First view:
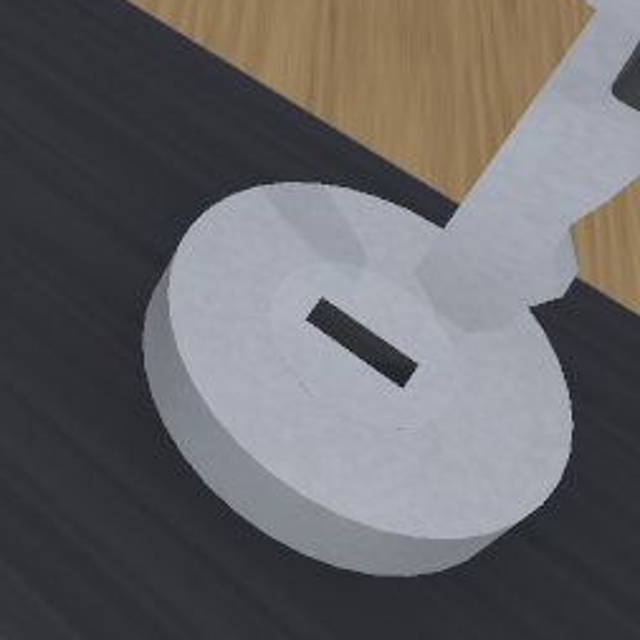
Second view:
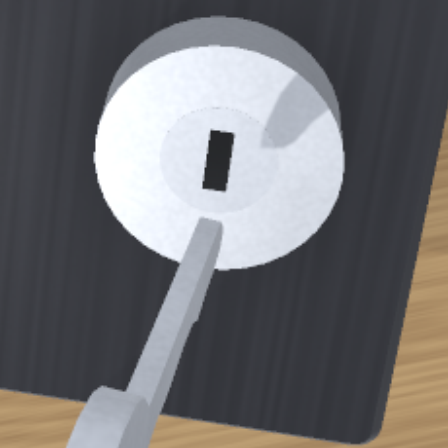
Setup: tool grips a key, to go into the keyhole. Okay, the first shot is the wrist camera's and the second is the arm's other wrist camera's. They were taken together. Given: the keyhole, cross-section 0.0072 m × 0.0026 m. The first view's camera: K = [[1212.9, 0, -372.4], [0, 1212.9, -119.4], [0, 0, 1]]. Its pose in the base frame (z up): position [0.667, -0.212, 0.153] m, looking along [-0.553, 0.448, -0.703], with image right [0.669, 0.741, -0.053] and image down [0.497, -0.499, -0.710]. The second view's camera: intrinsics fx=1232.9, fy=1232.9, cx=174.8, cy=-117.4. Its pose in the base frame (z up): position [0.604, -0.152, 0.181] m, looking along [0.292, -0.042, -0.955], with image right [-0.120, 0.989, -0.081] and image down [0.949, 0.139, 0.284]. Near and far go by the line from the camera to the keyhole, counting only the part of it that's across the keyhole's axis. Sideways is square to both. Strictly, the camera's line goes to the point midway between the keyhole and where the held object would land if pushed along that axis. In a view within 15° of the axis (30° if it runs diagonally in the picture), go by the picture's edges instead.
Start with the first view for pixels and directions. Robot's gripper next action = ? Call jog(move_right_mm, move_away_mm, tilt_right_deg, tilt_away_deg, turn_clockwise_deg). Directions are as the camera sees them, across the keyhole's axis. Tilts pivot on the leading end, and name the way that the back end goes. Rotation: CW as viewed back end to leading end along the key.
jog(-3.1, -0.5, 2, 9, 0)
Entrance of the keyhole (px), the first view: (361, 341)
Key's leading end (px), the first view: (460, 311)
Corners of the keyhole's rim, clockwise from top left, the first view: (321, 296), (419, 364), (402, 389), (304, 319)
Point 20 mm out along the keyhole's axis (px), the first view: (480, 199)
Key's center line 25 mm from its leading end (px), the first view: (612, 125)
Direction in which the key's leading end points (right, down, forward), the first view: [0.19, 0.65, 0.74]
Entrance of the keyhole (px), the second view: (218, 160)
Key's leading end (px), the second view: (212, 234)
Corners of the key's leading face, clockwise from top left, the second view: (203, 223), (223, 227), (220, 245), (200, 240)
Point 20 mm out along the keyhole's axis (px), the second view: (208, 270)
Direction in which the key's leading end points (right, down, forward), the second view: [0.22, -0.22, 0.95]
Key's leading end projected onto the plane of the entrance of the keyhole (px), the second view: (216, 186)
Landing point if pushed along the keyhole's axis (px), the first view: (405, 370)
